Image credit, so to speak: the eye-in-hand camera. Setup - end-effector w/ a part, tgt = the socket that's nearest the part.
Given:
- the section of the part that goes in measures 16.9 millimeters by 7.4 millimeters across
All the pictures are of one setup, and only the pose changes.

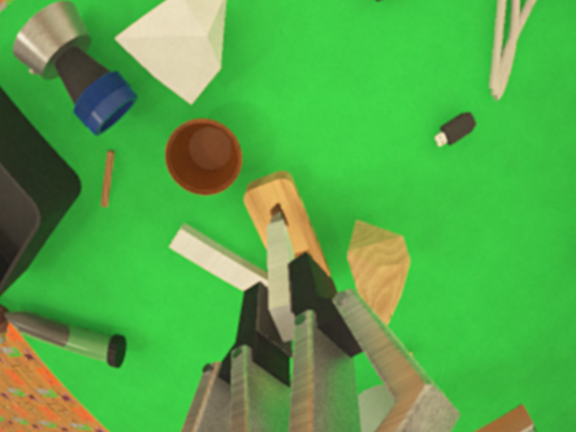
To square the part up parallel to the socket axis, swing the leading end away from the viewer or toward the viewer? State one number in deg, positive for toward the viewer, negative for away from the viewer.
1
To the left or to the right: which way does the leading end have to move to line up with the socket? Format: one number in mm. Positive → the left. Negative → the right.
0
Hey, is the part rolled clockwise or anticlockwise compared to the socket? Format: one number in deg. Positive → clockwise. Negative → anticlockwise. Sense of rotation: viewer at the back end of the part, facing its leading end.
4
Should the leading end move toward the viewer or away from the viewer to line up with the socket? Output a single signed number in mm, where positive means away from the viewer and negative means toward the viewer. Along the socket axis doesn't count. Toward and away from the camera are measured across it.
0
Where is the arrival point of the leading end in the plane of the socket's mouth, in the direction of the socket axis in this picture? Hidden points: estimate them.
(278, 216)

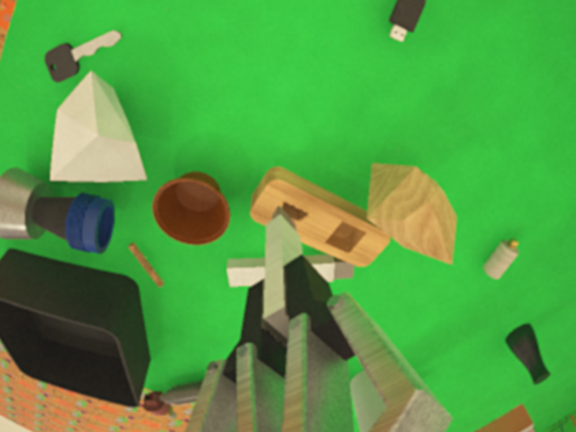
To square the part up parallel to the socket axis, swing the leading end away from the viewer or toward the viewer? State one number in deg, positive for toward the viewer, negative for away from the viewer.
7
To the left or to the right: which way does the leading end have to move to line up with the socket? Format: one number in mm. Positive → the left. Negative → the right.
-6
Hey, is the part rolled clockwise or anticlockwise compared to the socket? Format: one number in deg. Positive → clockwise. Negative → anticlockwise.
22
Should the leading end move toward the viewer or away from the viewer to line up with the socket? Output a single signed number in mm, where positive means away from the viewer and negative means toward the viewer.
-2
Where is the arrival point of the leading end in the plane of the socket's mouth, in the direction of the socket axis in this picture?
(282, 216)

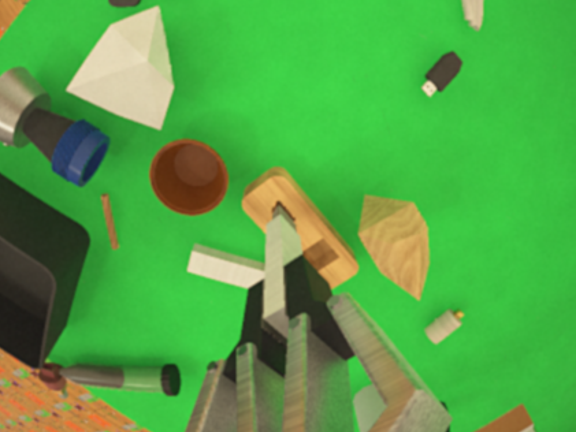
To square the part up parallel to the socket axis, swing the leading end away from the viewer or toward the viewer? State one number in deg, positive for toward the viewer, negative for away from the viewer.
0
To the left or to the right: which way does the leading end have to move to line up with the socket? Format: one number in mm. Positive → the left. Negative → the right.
0
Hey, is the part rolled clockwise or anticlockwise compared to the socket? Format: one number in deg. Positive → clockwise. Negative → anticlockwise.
0
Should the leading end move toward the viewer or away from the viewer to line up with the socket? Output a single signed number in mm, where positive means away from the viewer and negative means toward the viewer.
0
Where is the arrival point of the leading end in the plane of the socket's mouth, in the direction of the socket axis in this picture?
(282, 214)

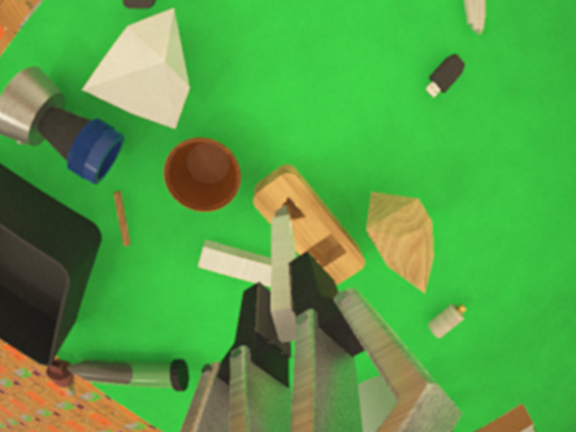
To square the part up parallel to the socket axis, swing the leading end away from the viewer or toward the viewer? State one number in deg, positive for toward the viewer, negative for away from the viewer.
0
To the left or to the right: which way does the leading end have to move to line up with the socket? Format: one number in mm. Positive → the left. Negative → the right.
-6
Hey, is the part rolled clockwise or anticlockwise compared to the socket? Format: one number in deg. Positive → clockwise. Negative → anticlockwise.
28
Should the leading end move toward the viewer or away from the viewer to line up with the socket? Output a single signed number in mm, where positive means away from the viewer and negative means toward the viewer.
2
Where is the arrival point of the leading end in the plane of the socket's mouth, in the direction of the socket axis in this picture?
(282, 209)

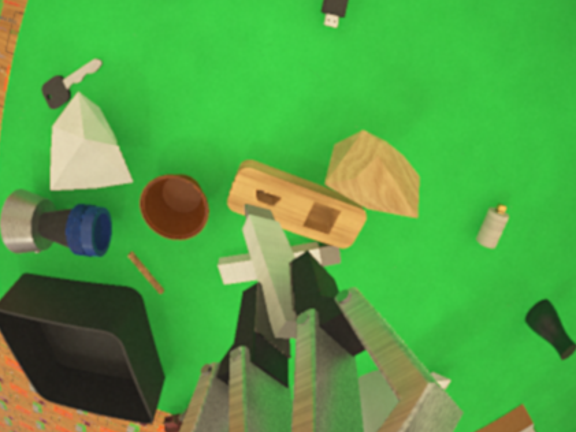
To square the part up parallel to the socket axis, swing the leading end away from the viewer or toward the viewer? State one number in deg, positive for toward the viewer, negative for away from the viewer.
-5
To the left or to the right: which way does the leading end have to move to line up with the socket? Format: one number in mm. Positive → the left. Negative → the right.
-6
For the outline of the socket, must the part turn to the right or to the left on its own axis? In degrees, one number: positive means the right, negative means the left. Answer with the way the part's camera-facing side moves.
-1
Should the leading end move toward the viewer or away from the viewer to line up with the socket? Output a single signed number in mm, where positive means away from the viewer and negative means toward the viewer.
2
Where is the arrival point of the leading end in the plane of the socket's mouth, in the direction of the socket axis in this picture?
(257, 195)
